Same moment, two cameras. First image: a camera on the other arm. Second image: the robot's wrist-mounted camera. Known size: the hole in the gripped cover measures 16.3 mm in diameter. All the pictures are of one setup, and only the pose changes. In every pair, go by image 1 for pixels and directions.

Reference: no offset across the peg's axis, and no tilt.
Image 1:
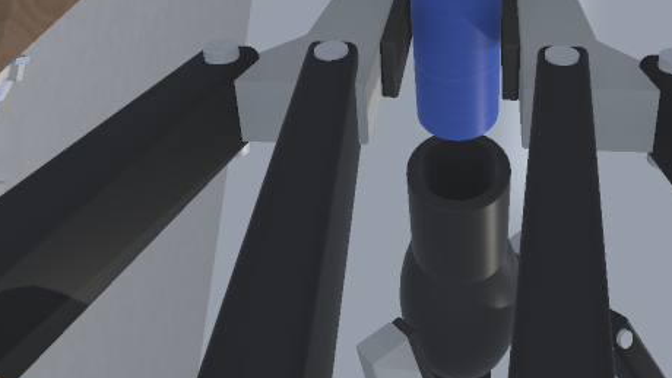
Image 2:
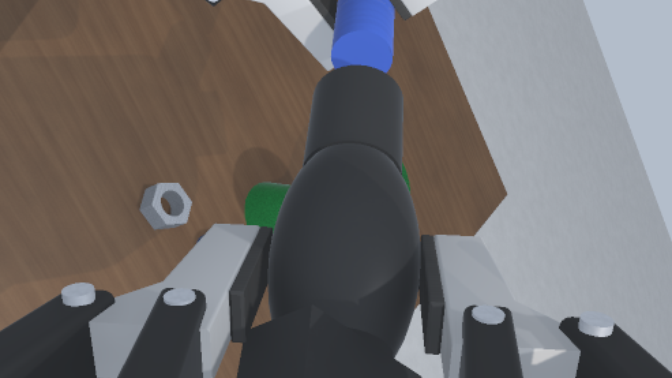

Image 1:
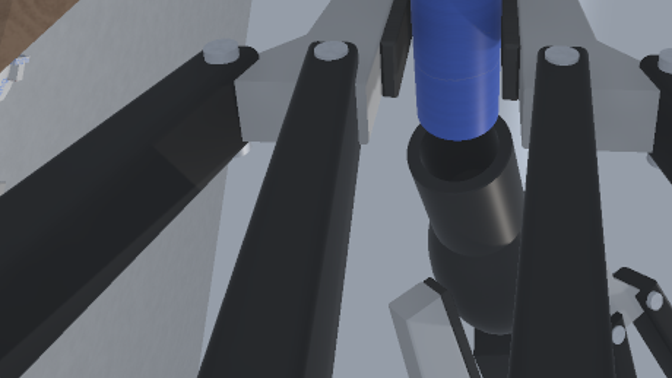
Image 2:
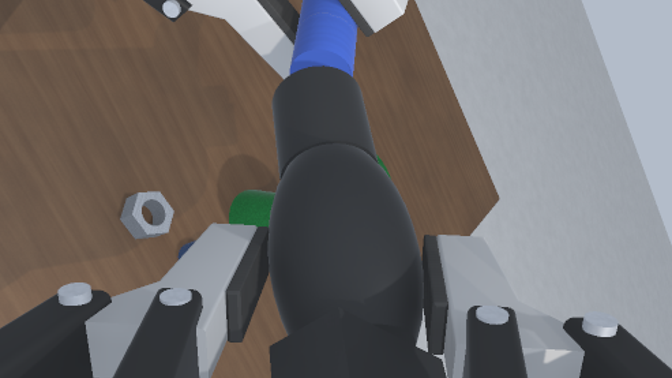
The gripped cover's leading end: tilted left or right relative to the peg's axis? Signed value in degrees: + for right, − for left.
-10
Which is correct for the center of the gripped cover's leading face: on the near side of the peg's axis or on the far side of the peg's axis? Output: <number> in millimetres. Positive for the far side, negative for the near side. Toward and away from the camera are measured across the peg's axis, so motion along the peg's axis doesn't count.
-0.1
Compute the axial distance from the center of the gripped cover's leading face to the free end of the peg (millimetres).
10.0 mm

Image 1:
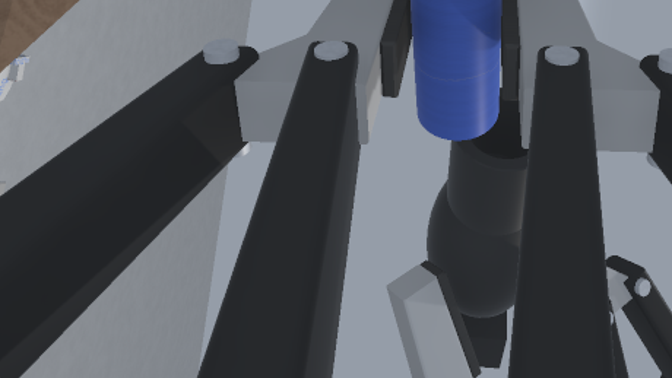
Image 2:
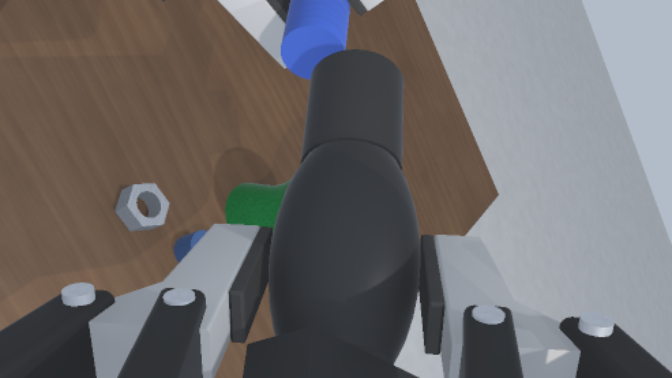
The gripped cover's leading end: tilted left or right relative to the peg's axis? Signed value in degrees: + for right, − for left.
4
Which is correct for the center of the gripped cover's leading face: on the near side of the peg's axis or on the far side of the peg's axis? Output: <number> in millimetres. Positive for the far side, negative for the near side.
6.7
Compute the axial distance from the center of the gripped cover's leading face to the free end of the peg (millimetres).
11.4 mm

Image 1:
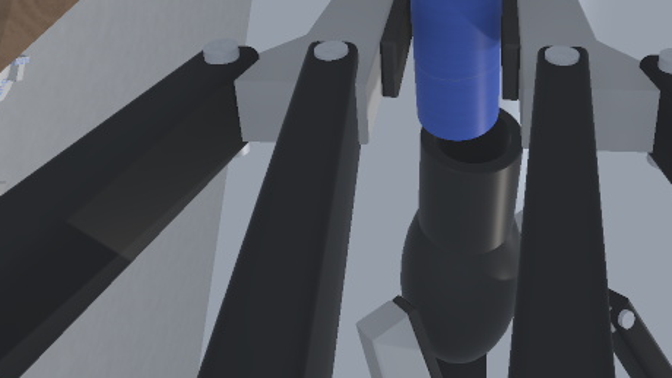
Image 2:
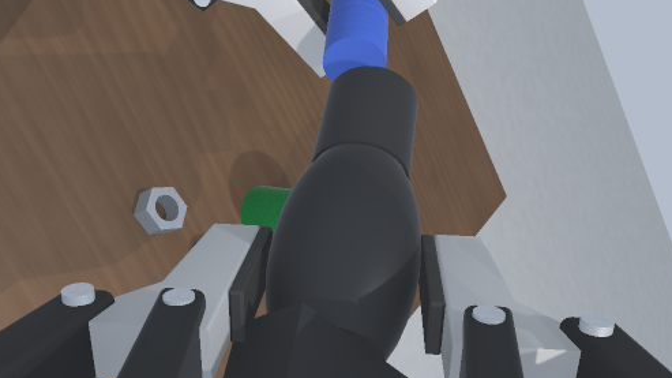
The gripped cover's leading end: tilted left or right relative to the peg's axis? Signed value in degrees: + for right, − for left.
3
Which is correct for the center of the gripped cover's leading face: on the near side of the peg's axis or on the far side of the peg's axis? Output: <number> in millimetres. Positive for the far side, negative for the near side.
4.5
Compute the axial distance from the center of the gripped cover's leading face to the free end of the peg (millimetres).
11.7 mm

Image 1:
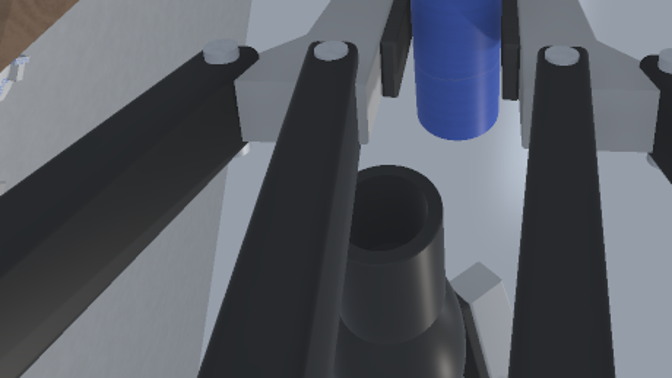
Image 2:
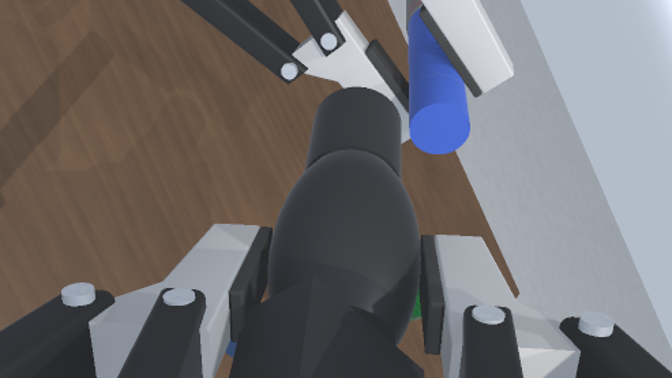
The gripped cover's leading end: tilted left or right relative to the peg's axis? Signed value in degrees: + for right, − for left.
0
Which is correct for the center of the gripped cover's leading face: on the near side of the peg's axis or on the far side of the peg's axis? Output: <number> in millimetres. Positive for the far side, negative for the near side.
-16.0
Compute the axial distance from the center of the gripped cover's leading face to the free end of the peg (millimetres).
7.9 mm

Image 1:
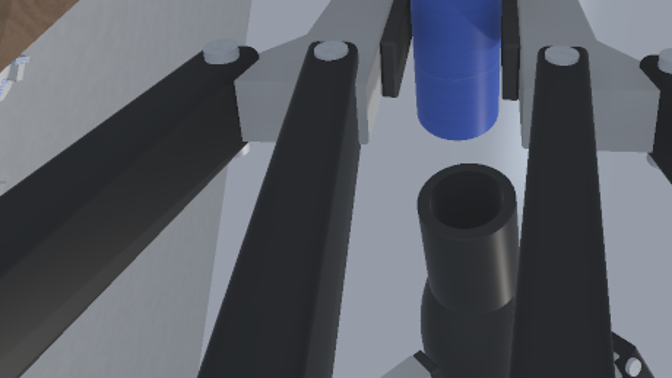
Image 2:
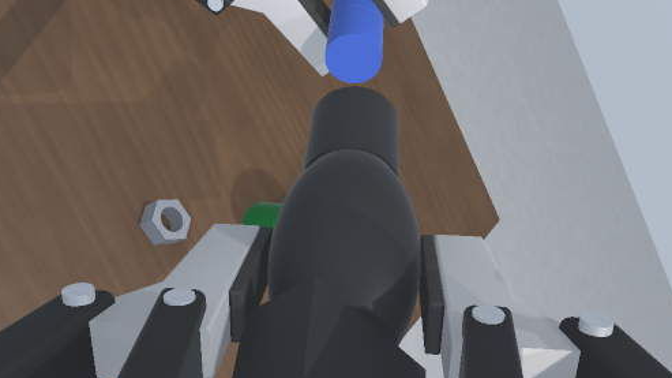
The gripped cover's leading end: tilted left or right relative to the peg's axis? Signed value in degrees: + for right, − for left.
-4
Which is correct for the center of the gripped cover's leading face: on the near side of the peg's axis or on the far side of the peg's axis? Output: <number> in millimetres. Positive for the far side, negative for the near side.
1.0
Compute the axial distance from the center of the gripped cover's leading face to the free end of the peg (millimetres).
27.9 mm
